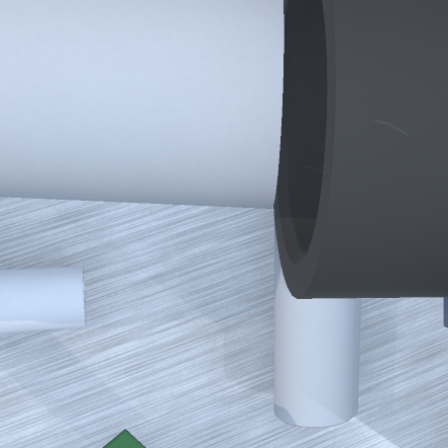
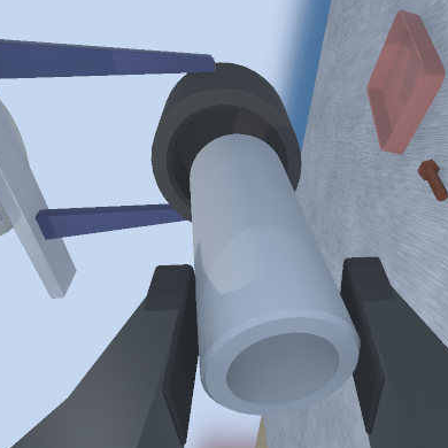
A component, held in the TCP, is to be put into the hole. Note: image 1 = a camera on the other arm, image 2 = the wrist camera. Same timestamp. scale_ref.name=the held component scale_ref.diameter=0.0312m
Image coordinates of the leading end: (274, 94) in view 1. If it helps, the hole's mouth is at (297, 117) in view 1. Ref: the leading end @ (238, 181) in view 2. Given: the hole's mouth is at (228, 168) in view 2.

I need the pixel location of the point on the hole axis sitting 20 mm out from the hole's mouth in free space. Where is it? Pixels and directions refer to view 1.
(136, 106)
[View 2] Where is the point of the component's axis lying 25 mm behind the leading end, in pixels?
(247, 221)
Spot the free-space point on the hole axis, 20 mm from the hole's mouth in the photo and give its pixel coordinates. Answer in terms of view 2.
(229, 197)
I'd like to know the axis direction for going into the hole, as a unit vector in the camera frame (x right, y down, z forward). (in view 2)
[-0.12, -0.66, 0.74]
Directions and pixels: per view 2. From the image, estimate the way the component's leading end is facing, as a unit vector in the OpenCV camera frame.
[-0.20, -0.67, 0.72]
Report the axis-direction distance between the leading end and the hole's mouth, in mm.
2.6 mm
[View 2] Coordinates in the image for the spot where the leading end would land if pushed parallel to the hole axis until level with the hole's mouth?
(237, 178)
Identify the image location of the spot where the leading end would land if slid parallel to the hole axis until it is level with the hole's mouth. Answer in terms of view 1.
(293, 95)
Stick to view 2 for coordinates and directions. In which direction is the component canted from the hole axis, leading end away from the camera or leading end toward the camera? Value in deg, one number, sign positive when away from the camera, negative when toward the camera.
-1.1
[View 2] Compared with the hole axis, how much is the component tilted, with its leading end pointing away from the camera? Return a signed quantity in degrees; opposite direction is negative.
-1.1
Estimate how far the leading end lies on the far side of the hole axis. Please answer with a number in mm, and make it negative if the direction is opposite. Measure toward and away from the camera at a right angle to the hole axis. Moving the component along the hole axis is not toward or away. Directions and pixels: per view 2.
3.3
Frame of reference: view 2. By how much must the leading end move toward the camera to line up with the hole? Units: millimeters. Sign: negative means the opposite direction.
3.3
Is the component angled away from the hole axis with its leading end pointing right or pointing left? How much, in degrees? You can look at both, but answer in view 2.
Left, 4.4 deg
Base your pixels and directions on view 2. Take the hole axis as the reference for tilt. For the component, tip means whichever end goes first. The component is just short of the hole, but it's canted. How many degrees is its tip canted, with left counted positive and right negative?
+4.4°
